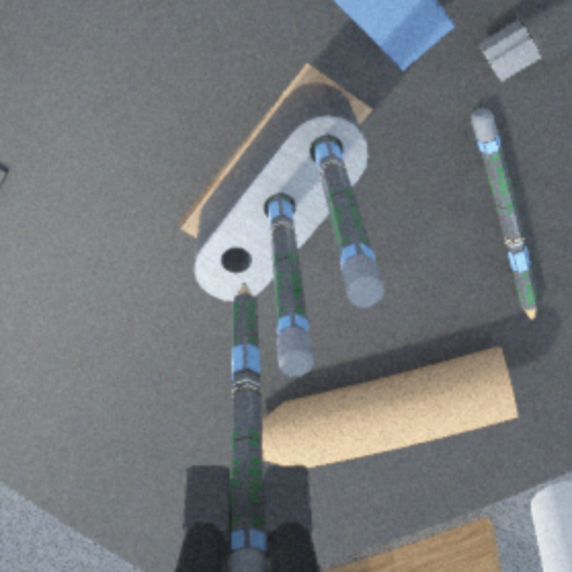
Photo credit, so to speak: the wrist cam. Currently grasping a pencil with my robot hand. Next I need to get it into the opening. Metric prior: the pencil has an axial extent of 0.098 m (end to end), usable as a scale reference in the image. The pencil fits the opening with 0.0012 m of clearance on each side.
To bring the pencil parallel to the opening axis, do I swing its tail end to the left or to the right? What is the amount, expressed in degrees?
0 degrees
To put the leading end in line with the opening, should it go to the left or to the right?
Left
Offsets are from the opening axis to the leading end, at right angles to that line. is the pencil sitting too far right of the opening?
yes
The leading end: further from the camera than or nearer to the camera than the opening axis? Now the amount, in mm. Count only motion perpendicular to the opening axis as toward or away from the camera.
3 mm nearer
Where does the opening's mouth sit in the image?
[236, 260]
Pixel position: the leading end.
[244, 283]
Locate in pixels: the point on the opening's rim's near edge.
[236, 246]
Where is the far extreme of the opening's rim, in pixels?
[236, 273]
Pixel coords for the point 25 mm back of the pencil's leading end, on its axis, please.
[245, 339]
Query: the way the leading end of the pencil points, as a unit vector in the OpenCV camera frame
[0.03, -0.48, 0.88]
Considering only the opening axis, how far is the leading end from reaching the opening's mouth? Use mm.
16 mm
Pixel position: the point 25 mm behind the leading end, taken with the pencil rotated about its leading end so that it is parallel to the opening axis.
[244, 339]
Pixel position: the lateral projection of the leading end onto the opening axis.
[236, 291]
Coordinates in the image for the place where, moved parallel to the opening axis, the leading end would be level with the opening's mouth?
[244, 252]
